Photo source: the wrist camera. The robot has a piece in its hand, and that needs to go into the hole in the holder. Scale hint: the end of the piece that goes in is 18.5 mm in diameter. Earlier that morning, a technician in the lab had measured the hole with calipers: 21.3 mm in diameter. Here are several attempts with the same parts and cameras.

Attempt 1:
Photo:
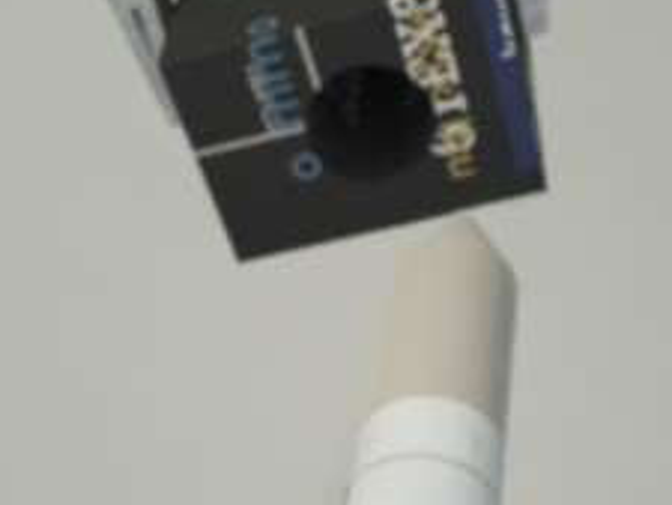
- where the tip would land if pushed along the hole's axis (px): (460,163)
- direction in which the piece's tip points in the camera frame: [0.14, -0.68, 0.72]

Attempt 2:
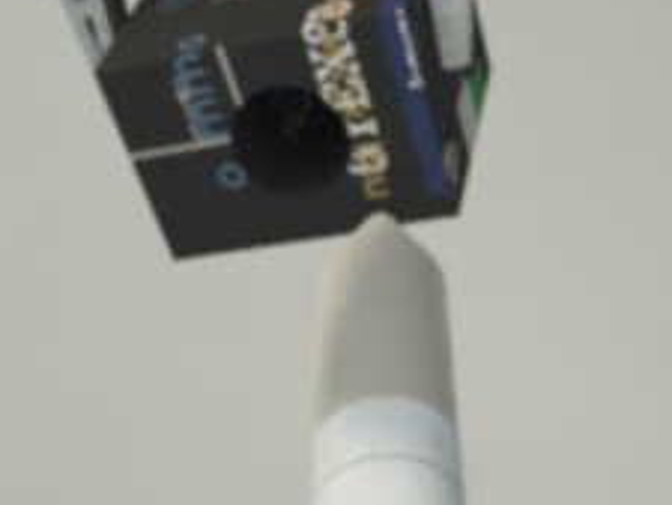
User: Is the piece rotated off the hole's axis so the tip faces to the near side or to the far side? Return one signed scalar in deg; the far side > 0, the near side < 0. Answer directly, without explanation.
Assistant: 3.7
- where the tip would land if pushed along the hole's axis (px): (405,140)
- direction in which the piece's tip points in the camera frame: [0.01, -0.68, 0.73]

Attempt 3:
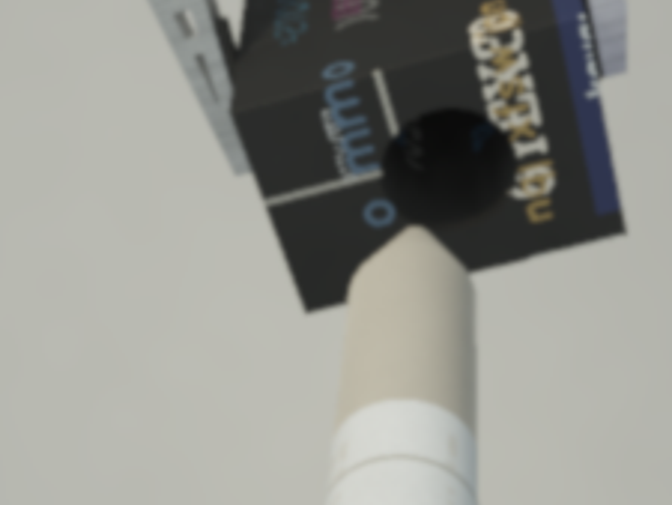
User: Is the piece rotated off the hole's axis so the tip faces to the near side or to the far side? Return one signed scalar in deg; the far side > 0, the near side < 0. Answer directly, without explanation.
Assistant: 0.5
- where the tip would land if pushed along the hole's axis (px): (413,212)
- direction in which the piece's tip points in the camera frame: [0.07, -0.66, 0.75]

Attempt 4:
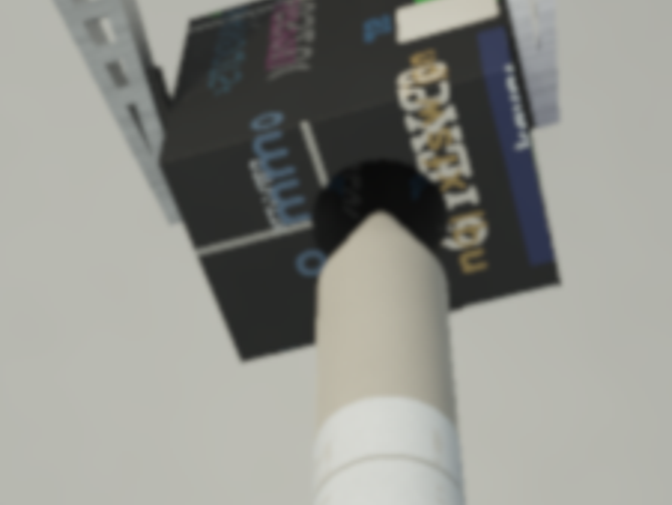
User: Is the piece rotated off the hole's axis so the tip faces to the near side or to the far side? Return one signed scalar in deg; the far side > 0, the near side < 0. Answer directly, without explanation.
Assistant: -2.7
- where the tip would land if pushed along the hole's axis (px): (380,221)
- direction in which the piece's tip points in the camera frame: [0.01, -0.68, 0.73]

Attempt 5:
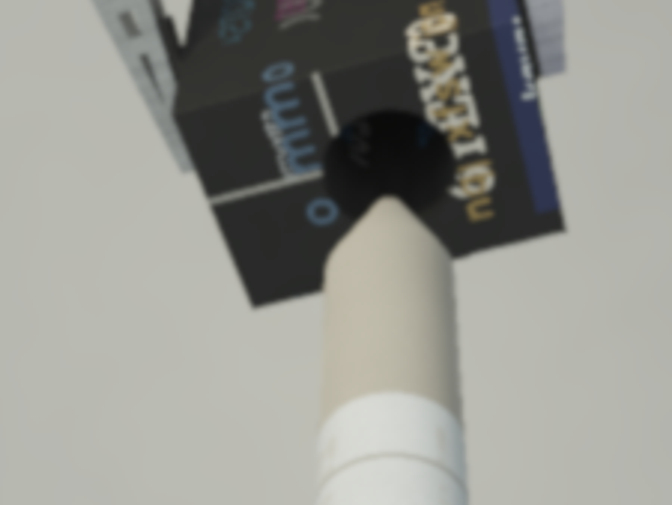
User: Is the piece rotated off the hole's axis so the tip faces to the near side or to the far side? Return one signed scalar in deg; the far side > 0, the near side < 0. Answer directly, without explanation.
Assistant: -2.1
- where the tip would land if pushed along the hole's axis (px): (387,173)
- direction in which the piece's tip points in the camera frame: [0.02, -0.71, 0.70]

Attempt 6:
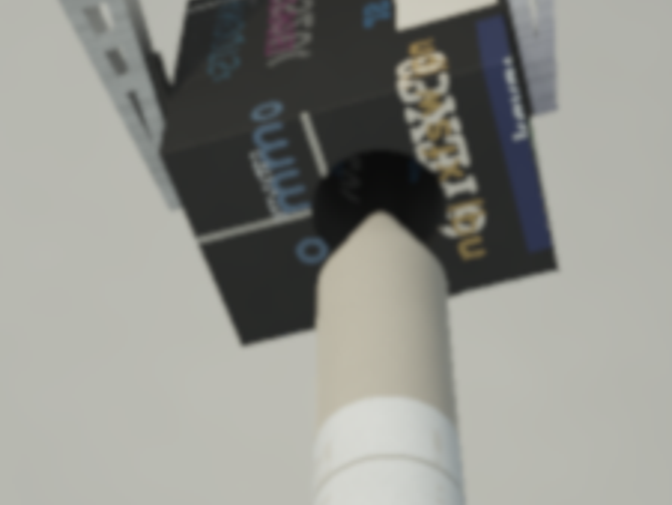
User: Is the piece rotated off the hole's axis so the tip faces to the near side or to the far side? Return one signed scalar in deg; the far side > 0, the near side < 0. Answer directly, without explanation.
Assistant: 0.0
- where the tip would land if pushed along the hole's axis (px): (379,210)
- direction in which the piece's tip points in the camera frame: [0.01, -0.68, 0.73]
